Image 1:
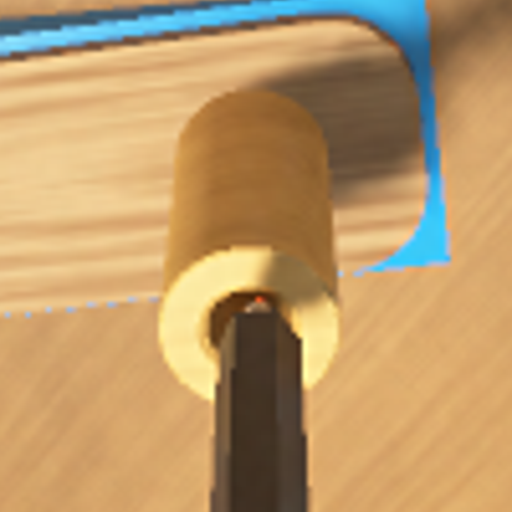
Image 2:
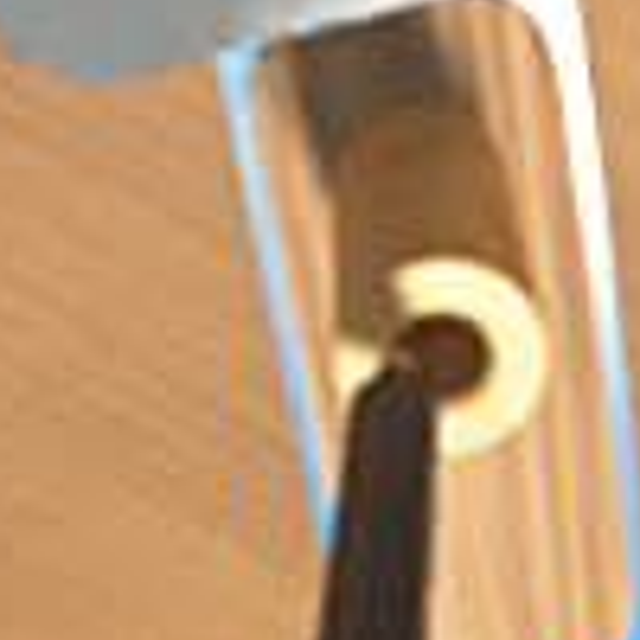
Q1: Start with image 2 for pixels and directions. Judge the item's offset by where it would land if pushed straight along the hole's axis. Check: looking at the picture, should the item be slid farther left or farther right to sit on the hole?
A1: Farther right

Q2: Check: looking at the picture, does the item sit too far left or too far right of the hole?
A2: Too far left

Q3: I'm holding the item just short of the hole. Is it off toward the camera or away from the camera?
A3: It's off toward the camera.

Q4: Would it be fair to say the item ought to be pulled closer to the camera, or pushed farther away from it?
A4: pushed

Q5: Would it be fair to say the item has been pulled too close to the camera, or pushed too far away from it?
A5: pulled

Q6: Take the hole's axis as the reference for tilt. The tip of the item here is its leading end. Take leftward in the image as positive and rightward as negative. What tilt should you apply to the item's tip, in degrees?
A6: 4.1°

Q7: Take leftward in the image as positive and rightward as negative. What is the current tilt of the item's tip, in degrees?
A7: -4.1°
